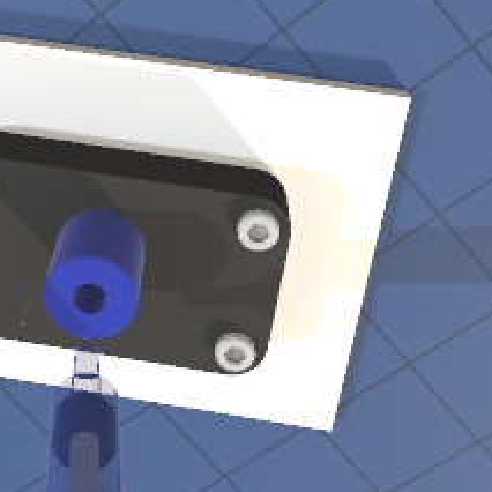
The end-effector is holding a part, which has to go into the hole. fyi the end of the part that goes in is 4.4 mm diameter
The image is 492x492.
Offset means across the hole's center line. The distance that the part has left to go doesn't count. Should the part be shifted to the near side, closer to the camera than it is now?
Yes

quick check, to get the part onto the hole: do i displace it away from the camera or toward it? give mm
toward the camera, 8 mm

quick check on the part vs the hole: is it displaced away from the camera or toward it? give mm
away from the camera, 8 mm

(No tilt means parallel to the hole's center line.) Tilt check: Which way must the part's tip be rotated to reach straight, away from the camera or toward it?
The tip must be rotated 5° toward the camera.

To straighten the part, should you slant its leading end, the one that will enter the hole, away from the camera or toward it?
toward

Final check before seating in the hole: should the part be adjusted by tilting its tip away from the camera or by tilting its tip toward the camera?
It should be adjusted by tilting its tip 5° toward the camera.

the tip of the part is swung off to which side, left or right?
left

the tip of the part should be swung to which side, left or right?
right
